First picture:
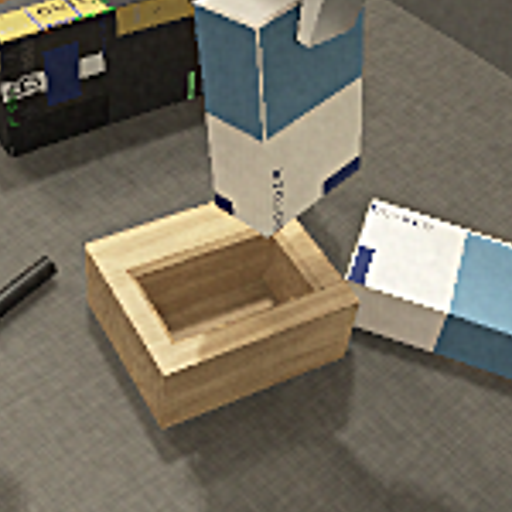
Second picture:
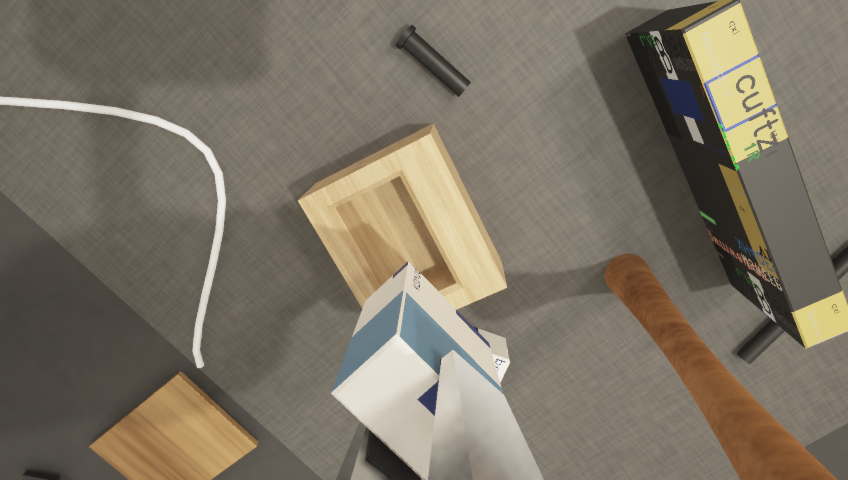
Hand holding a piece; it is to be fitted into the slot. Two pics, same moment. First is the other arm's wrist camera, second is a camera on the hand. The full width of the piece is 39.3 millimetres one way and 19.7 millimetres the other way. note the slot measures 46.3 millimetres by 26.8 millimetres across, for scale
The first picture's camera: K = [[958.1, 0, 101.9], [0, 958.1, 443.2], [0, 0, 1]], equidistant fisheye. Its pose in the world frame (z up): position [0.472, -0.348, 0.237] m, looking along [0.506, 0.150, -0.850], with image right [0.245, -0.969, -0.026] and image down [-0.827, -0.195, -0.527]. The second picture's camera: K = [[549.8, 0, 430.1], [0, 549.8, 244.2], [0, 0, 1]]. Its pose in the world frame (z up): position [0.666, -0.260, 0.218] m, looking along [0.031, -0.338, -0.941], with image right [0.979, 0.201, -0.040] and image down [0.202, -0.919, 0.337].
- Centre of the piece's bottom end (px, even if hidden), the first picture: (289, 188)
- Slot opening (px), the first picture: (225, 278)
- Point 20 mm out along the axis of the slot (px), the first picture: (230, 231)
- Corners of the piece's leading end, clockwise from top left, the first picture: (220, 207), (308, 145), (355, 170), (268, 237)
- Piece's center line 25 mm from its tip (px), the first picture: (287, 118)
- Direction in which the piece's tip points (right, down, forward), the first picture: [0.16, 0.56, 0.81]
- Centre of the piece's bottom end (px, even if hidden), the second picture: (427, 321)
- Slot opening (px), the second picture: (396, 248)
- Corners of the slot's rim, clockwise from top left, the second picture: (334, 209), (399, 177), (456, 285), (394, 312)
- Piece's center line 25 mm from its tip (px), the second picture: (427, 350)
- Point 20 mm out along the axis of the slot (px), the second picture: (390, 268)
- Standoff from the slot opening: 25.3 mm
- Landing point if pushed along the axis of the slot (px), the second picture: (430, 289)
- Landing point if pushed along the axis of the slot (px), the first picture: (279, 249)
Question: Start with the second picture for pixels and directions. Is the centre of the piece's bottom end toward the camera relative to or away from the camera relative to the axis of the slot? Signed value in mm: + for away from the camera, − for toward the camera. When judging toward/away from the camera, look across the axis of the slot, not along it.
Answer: +14.3
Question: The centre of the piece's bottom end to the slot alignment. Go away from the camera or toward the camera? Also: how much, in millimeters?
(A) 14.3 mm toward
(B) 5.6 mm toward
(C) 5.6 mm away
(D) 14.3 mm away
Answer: A
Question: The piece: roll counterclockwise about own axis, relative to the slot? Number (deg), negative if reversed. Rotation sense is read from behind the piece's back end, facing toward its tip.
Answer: +17
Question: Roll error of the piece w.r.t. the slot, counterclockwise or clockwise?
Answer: Counterclockwise
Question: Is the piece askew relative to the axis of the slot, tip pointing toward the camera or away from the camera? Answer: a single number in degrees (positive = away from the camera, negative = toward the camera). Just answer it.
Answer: +8
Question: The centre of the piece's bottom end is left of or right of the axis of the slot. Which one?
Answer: Right
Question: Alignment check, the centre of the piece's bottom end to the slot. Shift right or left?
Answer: Left
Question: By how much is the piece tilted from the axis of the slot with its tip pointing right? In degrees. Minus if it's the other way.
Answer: -1
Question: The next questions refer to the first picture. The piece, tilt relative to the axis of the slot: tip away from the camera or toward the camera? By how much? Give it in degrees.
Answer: Toward, 1°
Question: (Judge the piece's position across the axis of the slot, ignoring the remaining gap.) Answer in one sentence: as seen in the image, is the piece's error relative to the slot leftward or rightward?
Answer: Its error is rightward.
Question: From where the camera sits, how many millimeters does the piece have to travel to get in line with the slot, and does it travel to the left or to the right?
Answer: 14.6 mm, to the left
